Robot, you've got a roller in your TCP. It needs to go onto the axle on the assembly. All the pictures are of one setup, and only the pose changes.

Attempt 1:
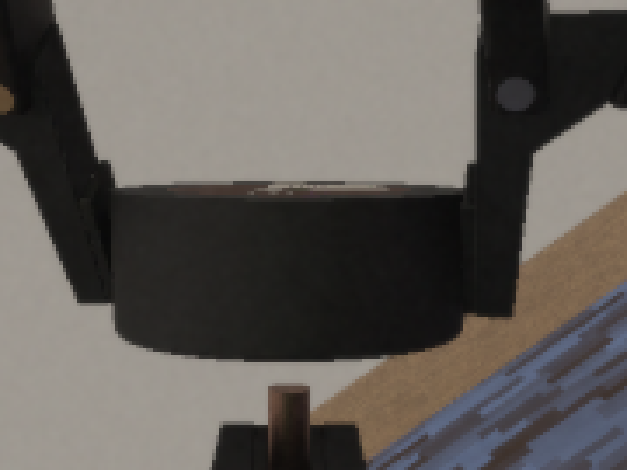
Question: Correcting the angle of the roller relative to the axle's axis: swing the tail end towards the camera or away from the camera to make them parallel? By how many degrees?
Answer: 0°
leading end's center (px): (289, 329)

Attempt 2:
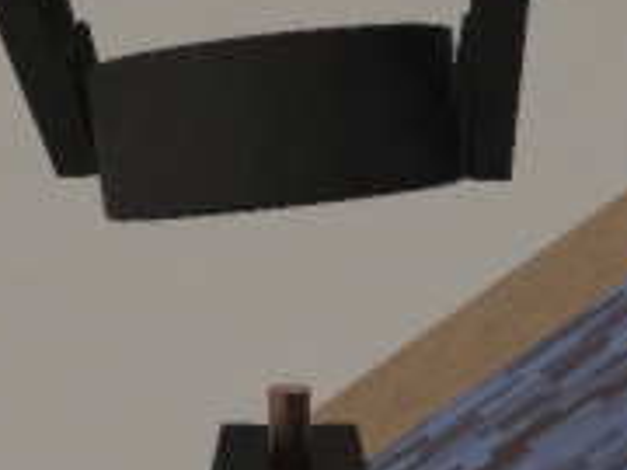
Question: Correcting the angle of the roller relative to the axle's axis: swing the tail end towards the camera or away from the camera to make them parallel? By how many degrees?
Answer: 1° towards
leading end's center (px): (284, 200)

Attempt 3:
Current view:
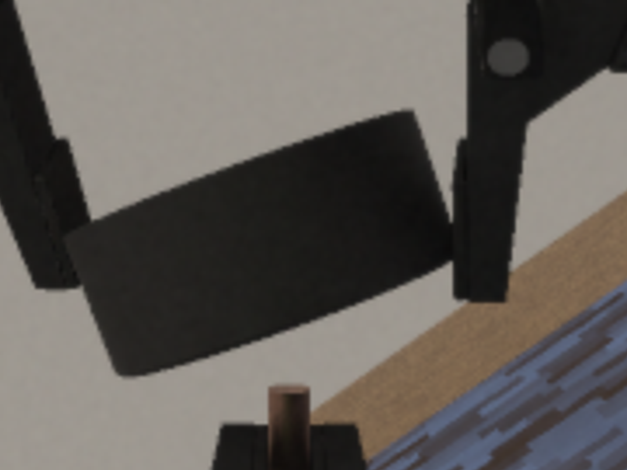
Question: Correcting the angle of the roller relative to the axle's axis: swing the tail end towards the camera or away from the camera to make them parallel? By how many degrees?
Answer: 5° towards
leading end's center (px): (288, 314)

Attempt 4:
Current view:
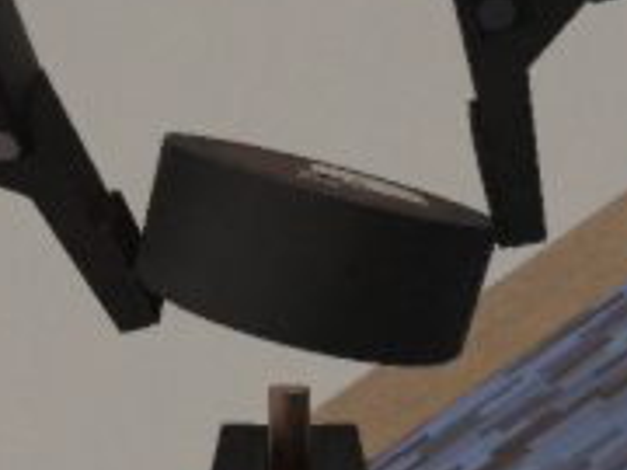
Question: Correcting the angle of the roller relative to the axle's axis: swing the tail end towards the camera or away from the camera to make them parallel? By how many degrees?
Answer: 3° away
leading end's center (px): (298, 310)

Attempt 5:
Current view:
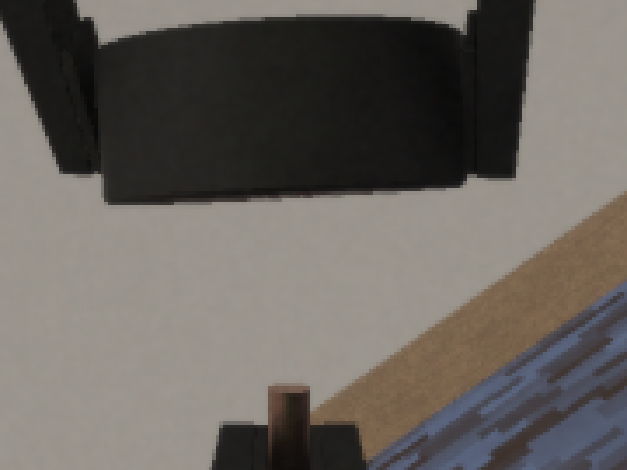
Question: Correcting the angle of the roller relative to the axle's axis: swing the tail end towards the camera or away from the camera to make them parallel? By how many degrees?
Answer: 4° towards
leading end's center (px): (285, 196)

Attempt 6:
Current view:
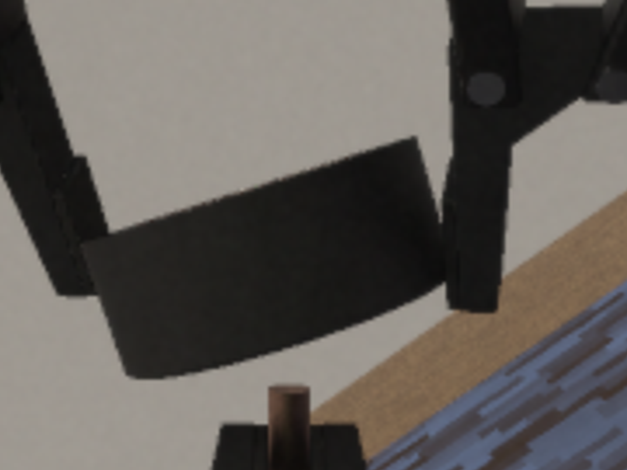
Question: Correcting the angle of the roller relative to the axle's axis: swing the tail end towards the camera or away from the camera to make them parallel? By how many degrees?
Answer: 2° towards
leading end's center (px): (289, 322)

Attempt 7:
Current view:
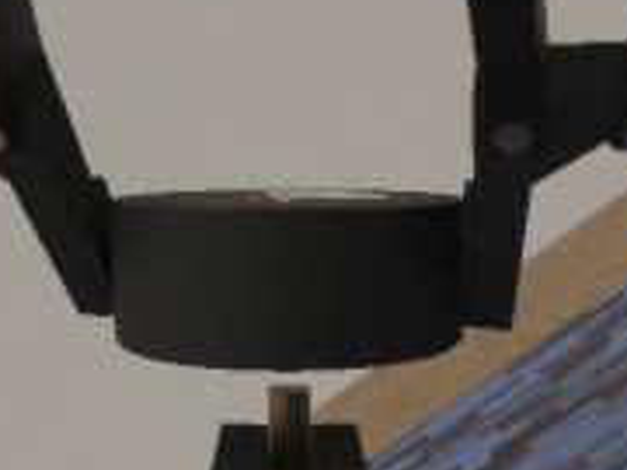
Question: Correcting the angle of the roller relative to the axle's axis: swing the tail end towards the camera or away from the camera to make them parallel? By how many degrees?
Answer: 0°
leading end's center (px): (289, 337)

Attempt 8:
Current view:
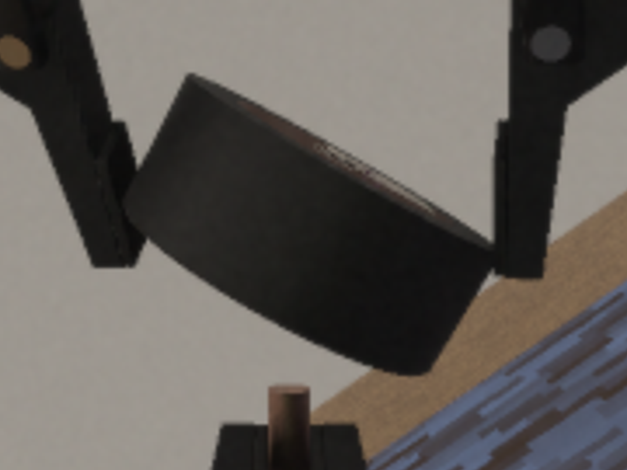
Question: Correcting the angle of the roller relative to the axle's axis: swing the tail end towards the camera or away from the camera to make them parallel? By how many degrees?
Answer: 4° away
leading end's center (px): (277, 286)
